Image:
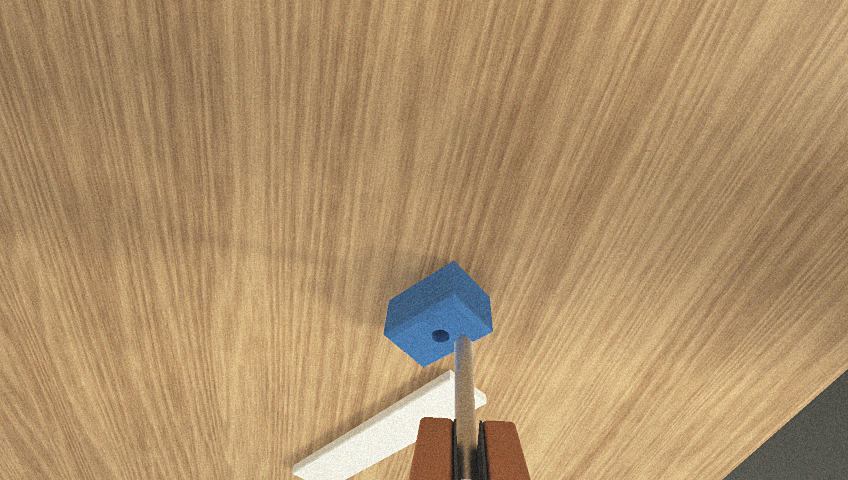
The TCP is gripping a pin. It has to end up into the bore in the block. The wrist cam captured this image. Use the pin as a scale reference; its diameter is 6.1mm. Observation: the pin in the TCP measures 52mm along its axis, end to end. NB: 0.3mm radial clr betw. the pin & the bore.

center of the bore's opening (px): (440, 336)
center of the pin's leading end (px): (463, 335)
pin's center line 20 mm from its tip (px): (464, 383)
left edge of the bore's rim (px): (431, 336)
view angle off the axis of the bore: 47 degrees
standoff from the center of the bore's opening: 6.0 mm
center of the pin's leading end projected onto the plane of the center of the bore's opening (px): (462, 323)
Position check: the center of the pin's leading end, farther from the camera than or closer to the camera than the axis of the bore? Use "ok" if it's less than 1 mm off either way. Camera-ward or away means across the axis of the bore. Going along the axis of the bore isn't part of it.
closer
